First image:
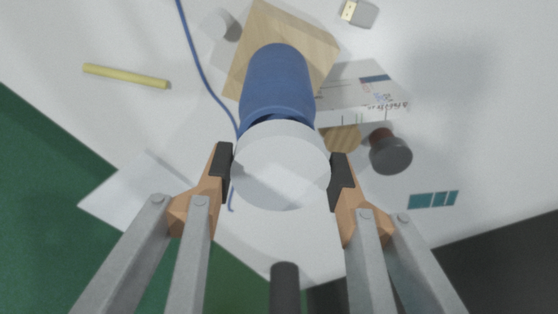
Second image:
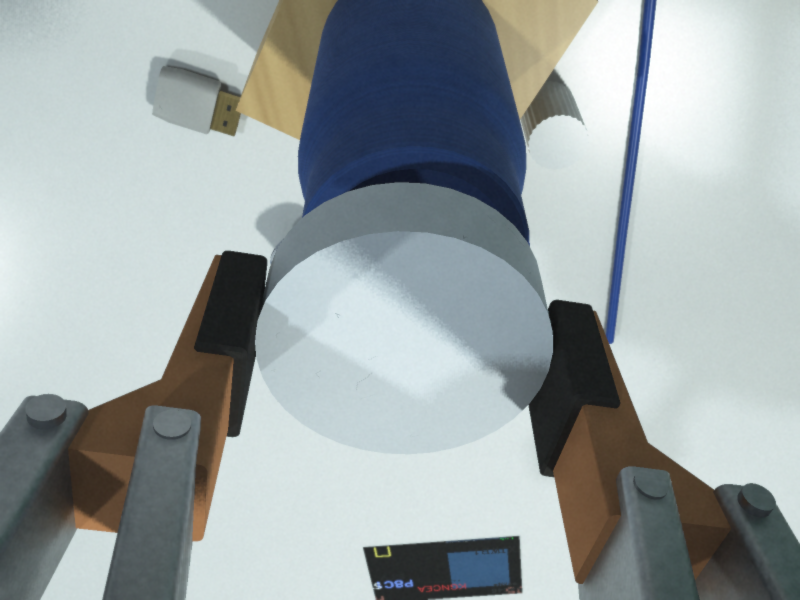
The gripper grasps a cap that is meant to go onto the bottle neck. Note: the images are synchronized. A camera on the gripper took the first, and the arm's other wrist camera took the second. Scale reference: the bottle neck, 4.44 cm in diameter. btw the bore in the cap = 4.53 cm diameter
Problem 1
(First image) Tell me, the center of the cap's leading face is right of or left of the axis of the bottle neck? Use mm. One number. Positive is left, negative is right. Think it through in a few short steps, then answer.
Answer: Leading end at (280, 159), bottle neck at (276, 141)
Gap along the axis ≈ 15.5 mm
Pushed straight on, it lands at (280, 142)
Its miss has a component of 3.5 px right
Scale that way ≈ 1.78 px/mm
Offset = 3.5 / 1.78 = 2.0 mm
Answer: -2.0
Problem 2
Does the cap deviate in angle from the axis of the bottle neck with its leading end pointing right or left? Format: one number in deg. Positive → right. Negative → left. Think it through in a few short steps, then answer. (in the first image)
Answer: Leading end at (280, 159)
10 mm back along its center line: (280, 171)
If it were straight, that would be at (280, 172)
The difference has a component of 0.1 px right
At about 2.03 px/mm, that's 0.1 / 2.03 = 0.0 mm
Its rear end leans asin(0.0 / 10) = 0° that way
Answer: 0
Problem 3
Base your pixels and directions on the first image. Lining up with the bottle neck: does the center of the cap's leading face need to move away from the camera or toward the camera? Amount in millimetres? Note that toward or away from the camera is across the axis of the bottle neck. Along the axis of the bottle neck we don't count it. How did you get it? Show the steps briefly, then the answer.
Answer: The first image: leading end at (280, 159), bottle neck at (276, 141)
The second image: leading end at (404, 301), bottle neck at (414, 253)
Let g be the gap along the axis, d the offset away from the first image's camera, and s the offset to the right in the first image
s ≈ 2.0 mm
In the first image it looks 9.2 mm out along the axis: 0.58 g + 0.82 d - 0.01 s = 9.2
In the second image it looks 8.3 mm out along the axis: 0.57 g - 0.82 d - 0.09 s = 8.3
Solving: g = 15.4 mm, d = 0.4 mm
Answer: toward, 0.4 mm
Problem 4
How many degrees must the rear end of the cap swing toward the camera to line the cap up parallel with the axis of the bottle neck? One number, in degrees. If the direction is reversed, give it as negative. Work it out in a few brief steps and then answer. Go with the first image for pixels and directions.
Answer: If it were straight, the cap would be seen about 39° from end-on
It's seen about 38° from end-on
Its rear end leans 39 - 38 = 1° toward the camera, so its leading end points away from the camera
Answer: -1
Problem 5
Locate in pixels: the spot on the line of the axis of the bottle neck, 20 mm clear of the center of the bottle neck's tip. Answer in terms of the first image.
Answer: (276, 164)
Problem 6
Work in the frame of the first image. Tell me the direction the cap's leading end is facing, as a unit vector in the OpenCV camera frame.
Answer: [0.00, -0.61, 0.79]
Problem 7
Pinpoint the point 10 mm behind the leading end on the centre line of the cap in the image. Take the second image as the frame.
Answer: (403, 338)
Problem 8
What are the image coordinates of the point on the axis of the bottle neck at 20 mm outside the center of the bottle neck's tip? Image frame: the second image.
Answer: (415, 319)
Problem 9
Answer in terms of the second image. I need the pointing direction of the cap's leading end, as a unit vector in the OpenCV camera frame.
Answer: [0.01, -0.63, 0.78]
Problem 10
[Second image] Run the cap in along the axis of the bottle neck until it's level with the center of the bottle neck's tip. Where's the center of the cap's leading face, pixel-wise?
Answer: (403, 251)
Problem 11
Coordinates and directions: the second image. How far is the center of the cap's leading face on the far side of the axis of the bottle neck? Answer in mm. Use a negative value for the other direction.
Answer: -0.5
